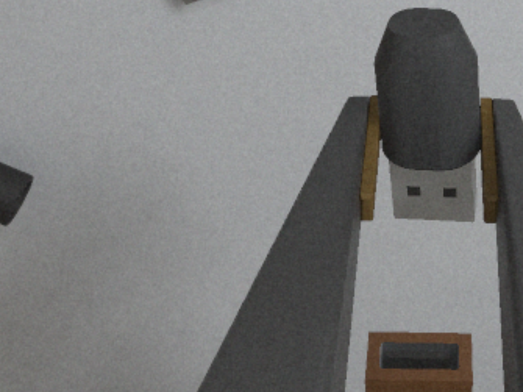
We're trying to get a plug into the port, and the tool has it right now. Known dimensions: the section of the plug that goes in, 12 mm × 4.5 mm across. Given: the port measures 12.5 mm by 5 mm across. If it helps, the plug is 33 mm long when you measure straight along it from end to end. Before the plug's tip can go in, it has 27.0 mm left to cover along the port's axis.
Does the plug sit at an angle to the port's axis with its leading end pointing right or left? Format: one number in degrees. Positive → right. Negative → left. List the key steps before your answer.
Leading end at (435, 210)
30 mm back along its center line: (424, 43)
If it were straight, that would be at (440, 41)
The difference has a component of 15.4 px left
At about 7.41 px/mm, that's 15.4 / 7.41 = 2.1 mm
Its tail end leans asin(2.1 / 30) = 4° that way, so its leading end points right
So: 4
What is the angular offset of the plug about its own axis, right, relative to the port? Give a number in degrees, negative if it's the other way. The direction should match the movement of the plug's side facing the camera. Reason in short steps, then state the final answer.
Across its leading end, its midline runs from (396, 208) to (476, 212)
Matched to the port, that would run from (395, 212) to (476, 209)
So it's rolled about 7° left
So: -7
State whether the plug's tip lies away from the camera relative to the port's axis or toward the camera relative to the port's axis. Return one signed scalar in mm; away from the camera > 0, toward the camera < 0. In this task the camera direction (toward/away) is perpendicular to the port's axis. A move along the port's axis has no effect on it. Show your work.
Leading end at (435, 210), port at (419, 355)
Gap along the axis ≈ 27.0 mm
Pushed straight in, it lands at (432, 337)
Its miss has a component of 18.1 px away from the camera
Scale that way ≈ 5.15 px/mm
Offset = 18.1 / 5.15 = 3.5 mm
So: 3.5
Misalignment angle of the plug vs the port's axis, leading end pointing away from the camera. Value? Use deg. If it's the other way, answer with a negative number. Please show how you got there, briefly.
Leading end at (435, 210)
30 mm back along its center line: (424, 43)
If it were straight, that would be at (440, 41)
The difference has a component of 1.2 px toward the camera
At about 4.13 px/mm, that's 1.2 / 4.13 = 0.3 mm
Its tail end leans asin(0.3 / 30) = 1° that way, so its leading end points away from the camera
So: 1
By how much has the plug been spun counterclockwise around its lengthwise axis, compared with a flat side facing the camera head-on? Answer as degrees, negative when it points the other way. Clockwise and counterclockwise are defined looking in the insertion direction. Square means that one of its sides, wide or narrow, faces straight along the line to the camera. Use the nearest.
-10
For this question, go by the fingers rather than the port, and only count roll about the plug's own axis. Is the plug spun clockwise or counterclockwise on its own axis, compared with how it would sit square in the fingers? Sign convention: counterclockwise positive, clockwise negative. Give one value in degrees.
-7
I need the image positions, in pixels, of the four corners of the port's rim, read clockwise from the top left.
(380, 342), (459, 343), (459, 369), (378, 368)
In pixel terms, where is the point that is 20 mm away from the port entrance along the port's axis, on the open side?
(421, 262)
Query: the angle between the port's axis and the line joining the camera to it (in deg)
40°
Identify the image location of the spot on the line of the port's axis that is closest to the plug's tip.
(421, 227)
